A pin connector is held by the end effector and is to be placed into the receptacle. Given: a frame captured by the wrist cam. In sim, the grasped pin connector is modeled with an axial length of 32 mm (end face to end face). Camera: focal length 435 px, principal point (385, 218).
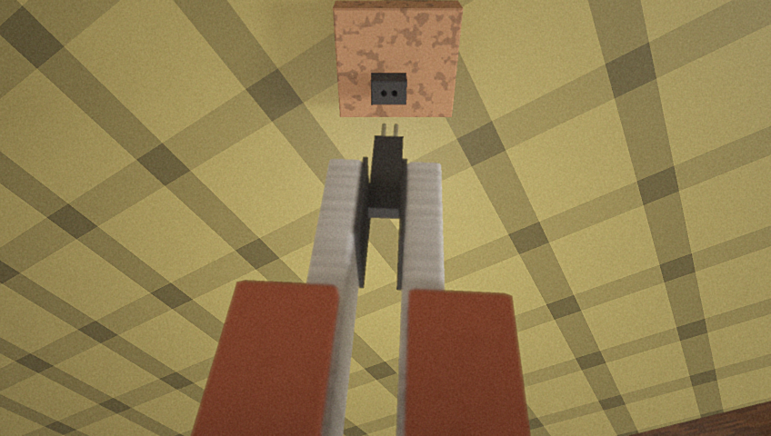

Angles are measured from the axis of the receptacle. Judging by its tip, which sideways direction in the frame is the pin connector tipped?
Right

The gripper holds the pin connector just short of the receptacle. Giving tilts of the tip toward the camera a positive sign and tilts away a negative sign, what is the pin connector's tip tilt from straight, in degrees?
+14°

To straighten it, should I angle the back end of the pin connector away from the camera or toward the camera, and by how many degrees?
Toward the camera, 14 degrees

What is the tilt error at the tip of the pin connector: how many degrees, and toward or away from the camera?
14° toward the camera
